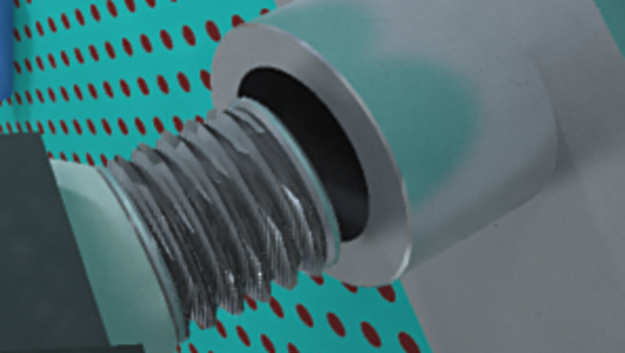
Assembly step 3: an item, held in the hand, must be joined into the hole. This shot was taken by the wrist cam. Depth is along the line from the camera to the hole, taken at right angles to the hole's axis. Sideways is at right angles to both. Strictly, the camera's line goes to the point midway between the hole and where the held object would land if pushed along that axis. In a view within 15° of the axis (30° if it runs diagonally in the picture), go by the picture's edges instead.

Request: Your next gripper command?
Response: Tilt the item's back end 12° toward the camera, pivoting on its leading end. Move the item 2.3 mm up in the image. Then guide it straight in.
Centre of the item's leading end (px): (287, 177)
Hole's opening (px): (297, 152)
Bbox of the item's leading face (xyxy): [240, 100, 340, 258]
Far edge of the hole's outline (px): (258, 173)
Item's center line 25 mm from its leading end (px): (134, 251)
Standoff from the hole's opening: 3.8 mm
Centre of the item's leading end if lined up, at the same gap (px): (277, 162)
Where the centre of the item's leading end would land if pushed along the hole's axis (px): (306, 167)
